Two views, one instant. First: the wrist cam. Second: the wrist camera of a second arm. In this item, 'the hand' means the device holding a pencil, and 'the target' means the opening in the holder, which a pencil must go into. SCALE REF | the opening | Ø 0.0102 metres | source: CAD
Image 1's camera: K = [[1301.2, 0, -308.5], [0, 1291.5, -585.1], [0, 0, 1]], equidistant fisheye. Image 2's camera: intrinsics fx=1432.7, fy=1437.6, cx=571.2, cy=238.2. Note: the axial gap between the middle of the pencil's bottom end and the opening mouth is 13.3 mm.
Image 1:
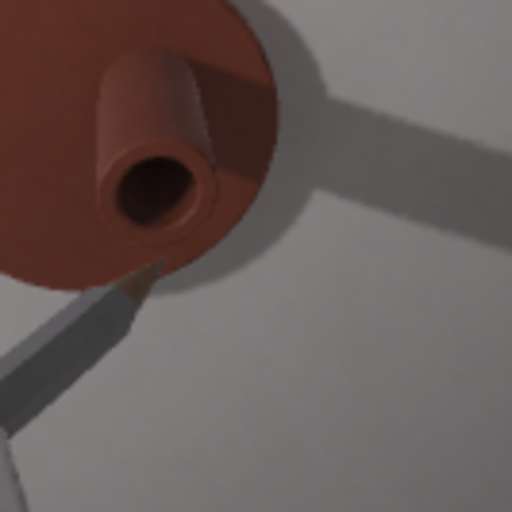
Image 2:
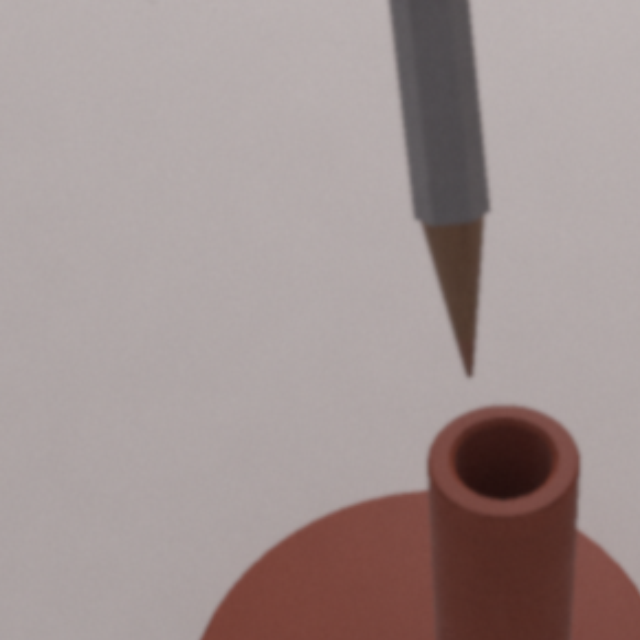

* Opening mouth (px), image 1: (157, 194)
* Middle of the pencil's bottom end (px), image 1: (164, 259)
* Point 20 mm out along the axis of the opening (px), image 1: (162, 255)
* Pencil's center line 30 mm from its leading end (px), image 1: (47, 362)
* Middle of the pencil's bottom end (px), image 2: (469, 376)
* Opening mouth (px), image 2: (503, 457)
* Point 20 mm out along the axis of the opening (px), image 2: (504, 312)
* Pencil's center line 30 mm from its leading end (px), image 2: (435, 61)
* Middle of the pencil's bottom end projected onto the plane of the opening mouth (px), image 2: (471, 470)
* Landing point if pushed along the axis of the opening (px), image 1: (161, 218)
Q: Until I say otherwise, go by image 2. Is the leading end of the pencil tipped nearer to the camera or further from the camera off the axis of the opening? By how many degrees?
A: Nearer, 24°
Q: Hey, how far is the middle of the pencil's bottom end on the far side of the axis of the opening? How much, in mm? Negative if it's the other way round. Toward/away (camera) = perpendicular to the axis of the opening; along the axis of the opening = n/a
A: -2
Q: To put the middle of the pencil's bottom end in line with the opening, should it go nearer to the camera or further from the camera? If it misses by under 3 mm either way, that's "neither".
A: neither
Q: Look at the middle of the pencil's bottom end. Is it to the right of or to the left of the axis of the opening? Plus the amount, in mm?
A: Left, 3 mm
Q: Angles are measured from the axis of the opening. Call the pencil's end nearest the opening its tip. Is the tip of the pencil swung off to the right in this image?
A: Yes.
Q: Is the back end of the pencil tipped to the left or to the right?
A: left
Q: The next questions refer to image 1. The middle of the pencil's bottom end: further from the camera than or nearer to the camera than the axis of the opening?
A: Further
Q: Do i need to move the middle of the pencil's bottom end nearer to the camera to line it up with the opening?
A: Yes
